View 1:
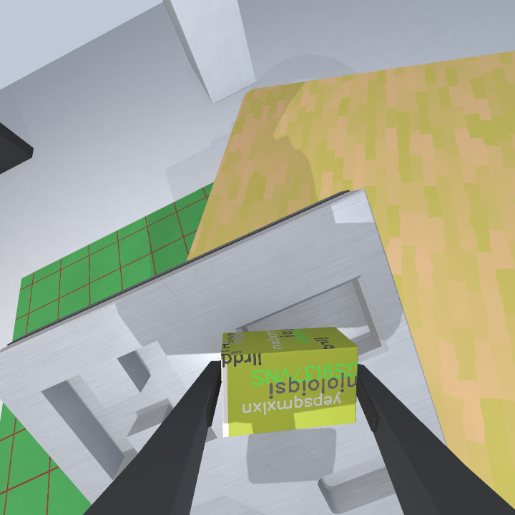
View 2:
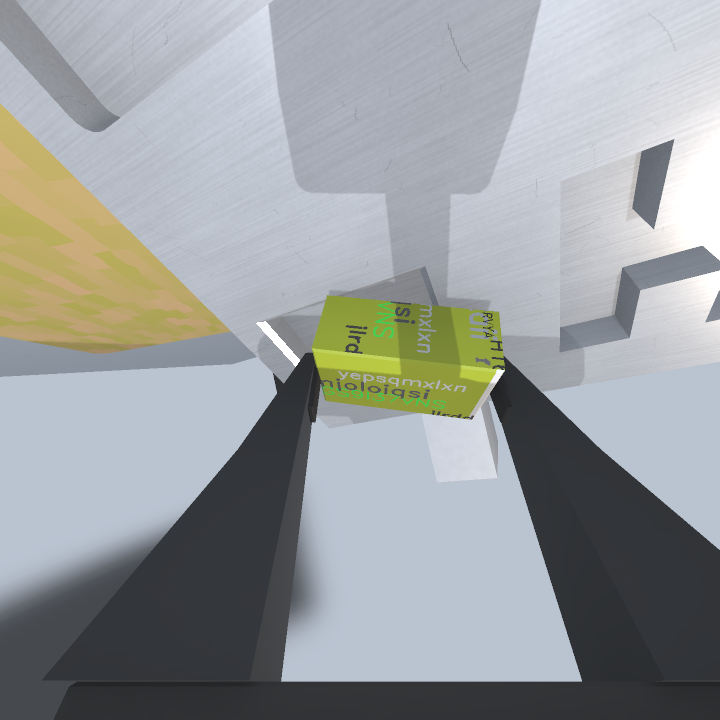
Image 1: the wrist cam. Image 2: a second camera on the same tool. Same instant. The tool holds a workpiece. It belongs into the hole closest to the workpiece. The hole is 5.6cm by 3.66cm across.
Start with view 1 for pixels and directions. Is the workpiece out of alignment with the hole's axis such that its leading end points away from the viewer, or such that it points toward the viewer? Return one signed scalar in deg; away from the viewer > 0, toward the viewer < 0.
5

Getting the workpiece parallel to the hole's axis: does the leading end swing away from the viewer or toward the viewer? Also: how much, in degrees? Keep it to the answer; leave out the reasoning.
5° toward
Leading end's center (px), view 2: (406, 334)
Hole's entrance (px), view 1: (314, 340)
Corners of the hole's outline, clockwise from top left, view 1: (241, 330), (359, 280), (384, 348), (273, 393)
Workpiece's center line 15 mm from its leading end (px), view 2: (402, 372)
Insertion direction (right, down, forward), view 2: [0.07, -0.76, 0.64]

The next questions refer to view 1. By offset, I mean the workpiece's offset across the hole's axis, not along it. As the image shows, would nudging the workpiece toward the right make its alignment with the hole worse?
No

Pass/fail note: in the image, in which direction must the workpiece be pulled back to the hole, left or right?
Right
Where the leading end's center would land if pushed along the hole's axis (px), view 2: (406, 326)
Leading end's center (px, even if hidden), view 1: (280, 361)

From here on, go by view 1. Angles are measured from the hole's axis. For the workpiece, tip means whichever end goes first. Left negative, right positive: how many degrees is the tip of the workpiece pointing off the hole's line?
-7°

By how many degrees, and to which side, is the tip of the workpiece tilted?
7° to the left
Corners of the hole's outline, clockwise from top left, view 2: (264, 325), (420, 274), (449, 355), (317, 385)
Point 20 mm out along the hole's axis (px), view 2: (353, 385)
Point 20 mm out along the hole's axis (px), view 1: (329, 369)
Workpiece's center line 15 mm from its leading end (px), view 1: (288, 382)

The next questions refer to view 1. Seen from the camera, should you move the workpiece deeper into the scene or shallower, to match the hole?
Shallower

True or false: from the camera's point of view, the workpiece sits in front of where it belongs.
False
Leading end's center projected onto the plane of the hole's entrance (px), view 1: (279, 356)

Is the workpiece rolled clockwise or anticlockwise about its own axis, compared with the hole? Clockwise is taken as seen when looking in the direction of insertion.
Clockwise

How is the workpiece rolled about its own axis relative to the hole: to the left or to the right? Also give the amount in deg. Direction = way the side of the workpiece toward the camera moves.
24° right
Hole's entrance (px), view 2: (359, 340)
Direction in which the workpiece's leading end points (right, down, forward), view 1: [-0.12, -0.10, 0.99]
